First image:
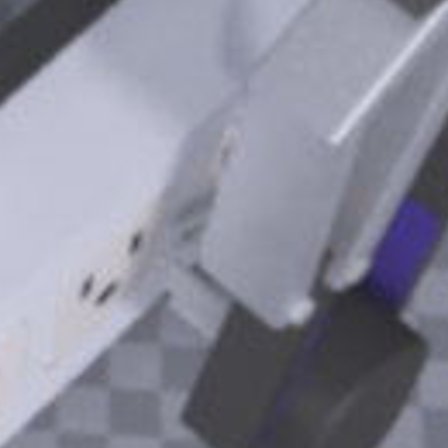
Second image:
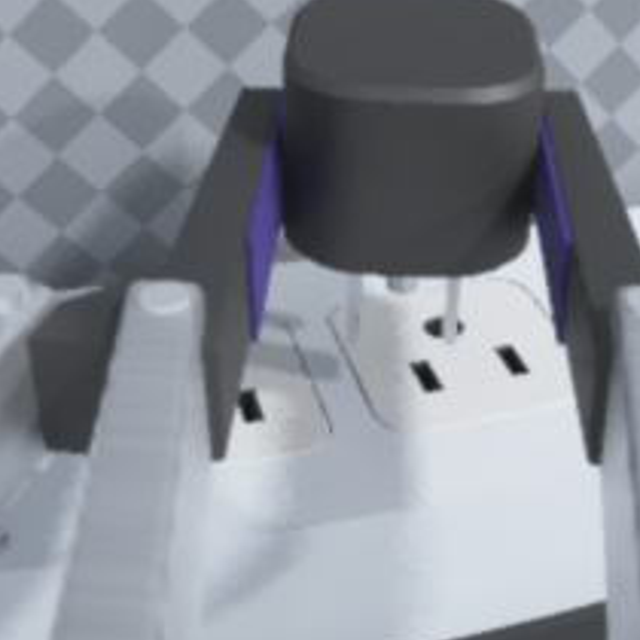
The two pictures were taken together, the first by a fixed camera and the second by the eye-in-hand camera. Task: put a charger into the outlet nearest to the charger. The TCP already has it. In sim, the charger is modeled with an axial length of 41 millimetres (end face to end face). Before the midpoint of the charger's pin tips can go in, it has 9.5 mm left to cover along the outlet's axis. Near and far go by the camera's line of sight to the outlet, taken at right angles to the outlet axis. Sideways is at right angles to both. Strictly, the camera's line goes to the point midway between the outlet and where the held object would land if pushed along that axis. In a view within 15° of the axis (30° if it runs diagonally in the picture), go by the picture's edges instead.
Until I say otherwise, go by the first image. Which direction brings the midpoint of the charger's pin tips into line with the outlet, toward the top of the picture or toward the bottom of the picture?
Down
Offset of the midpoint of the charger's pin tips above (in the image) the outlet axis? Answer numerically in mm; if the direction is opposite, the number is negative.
9.1
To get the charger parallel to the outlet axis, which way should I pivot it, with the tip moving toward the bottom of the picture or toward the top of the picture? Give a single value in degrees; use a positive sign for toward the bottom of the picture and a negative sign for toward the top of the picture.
1
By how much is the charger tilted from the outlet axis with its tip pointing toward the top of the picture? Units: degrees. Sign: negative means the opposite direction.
1
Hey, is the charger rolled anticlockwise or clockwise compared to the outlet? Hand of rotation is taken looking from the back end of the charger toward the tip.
Clockwise
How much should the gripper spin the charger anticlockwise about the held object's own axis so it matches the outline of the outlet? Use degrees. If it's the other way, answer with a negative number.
18
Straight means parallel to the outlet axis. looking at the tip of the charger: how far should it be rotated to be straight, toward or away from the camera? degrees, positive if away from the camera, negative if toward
-2°
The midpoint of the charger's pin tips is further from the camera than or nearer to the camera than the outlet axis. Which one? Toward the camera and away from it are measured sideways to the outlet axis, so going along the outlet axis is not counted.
Further
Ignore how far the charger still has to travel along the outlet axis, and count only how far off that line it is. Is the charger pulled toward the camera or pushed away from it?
pushed
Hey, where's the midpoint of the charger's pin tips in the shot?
(185, 275)
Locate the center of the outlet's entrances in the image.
(109, 278)
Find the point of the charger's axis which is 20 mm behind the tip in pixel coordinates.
(271, 349)
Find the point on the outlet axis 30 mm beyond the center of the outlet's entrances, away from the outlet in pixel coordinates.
(239, 390)
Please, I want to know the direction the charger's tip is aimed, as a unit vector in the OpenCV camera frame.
[-0.66, -0.56, 0.50]
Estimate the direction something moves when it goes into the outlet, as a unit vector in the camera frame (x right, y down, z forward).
[-0.68, -0.56, 0.46]
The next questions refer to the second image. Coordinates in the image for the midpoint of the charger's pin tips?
(401, 311)
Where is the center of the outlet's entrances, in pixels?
(457, 348)
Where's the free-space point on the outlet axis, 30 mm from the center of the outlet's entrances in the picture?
(462, 161)
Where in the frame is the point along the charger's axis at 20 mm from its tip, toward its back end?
(407, 182)
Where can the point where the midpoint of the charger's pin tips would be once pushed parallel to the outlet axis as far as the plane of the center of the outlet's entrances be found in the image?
(401, 367)
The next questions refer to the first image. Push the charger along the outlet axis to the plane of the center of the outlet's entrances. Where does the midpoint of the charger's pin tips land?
(144, 240)
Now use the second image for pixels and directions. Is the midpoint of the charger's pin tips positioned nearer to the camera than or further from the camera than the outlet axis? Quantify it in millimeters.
4.9 mm nearer
